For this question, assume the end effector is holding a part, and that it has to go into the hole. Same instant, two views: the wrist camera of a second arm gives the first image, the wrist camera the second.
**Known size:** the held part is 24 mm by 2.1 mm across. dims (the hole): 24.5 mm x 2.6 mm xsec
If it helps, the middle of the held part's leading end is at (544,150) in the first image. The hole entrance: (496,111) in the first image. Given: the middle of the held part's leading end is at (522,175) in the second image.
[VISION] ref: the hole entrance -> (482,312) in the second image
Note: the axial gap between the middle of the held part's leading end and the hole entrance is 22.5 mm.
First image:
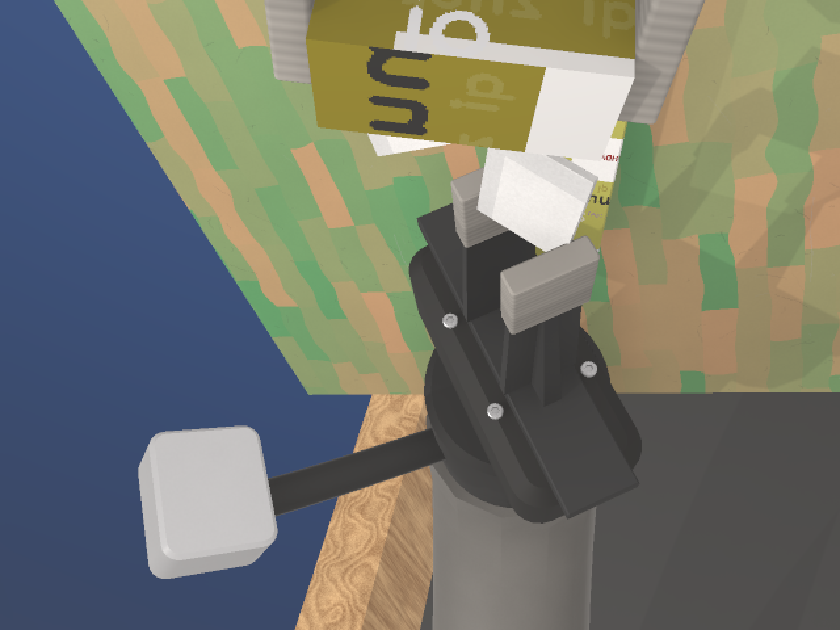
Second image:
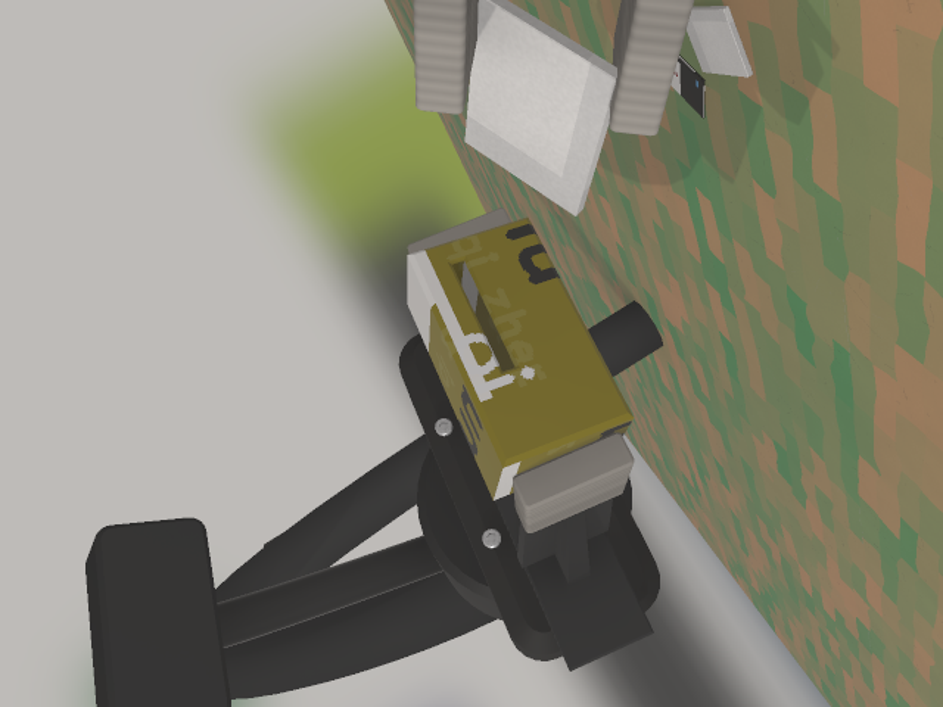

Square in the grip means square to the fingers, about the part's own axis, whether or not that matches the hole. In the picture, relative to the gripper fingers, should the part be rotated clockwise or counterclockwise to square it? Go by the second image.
It should be rotated counterclockwise.

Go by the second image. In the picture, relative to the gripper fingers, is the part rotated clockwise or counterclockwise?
It's rotated clockwise.

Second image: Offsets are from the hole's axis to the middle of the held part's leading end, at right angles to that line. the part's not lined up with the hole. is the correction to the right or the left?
to the left

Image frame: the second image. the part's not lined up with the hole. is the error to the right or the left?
to the right

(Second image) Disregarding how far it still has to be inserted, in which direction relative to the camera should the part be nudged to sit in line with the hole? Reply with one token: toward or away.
toward

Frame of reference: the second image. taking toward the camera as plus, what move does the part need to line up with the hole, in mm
+15.4 mm

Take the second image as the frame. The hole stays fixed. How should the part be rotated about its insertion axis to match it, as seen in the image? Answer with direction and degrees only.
clockwise 29 degrees

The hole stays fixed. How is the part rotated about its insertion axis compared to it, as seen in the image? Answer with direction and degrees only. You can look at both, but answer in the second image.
counterclockwise 29 degrees
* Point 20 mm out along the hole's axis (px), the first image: (484,179)
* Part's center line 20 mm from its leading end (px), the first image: (528,205)
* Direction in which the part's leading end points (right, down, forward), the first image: [0.03, -0.42, -0.91]
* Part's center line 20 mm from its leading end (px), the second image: (538,93)
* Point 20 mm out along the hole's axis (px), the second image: (491,255)
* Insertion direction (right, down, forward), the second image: [-0.06, 0.44, 0.90]
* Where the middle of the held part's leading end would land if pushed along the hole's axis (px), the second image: (509,247)
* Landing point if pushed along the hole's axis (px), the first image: (567,71)

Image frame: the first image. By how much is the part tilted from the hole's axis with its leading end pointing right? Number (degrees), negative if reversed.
0
